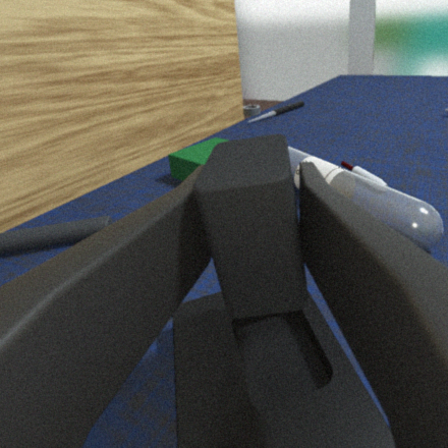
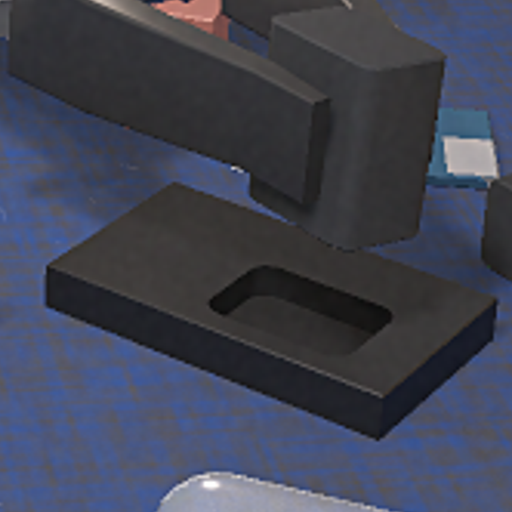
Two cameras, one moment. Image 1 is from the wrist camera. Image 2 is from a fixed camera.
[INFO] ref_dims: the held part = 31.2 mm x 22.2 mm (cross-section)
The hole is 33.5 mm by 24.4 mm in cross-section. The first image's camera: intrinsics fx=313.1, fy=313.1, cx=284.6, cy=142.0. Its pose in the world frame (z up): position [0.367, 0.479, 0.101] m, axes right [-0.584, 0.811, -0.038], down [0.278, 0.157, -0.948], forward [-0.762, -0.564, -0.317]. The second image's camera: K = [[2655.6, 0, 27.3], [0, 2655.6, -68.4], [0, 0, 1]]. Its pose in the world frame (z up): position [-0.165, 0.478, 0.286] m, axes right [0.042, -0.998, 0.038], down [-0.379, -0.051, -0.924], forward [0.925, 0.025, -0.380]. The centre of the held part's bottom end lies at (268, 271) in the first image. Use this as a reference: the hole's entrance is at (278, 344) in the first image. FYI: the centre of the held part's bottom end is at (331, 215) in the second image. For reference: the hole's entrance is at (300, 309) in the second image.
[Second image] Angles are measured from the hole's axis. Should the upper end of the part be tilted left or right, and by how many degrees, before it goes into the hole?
Left, 3 degrees
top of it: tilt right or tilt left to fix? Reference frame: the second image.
left
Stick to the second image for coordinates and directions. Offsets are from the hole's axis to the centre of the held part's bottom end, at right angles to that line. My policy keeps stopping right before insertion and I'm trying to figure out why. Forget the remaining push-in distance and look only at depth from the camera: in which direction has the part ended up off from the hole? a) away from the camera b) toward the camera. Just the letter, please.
b
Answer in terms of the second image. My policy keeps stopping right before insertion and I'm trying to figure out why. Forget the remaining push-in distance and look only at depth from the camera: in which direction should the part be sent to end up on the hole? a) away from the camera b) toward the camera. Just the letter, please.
a
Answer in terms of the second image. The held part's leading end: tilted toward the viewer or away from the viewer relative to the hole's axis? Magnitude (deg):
toward, 5°
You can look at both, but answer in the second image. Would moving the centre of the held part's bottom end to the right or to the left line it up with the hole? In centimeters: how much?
left, 0.45 cm
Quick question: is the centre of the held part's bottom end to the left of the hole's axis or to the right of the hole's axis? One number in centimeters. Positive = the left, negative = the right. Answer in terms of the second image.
-0.45
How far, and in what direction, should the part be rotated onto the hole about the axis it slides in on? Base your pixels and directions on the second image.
19 degrees counterclockwise
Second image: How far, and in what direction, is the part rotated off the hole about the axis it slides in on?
19 degrees clockwise
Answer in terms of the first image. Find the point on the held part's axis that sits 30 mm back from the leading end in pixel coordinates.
(251, 185)
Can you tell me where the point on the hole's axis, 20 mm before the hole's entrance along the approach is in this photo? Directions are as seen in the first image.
(275, 293)
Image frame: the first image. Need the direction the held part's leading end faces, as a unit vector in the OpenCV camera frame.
[0.14, 0.93, 0.35]
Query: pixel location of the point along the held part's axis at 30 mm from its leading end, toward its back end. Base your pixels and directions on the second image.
(352, 75)
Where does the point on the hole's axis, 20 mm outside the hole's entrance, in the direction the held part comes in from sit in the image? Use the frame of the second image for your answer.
(308, 223)
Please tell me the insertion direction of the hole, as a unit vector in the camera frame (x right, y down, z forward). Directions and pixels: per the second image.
[-0.04, 0.92, 0.38]
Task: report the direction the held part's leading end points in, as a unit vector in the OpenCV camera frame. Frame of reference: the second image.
[-0.10, 0.95, 0.30]
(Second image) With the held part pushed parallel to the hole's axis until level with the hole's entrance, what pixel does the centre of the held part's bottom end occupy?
(322, 318)
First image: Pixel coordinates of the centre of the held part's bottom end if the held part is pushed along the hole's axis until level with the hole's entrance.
(272, 330)
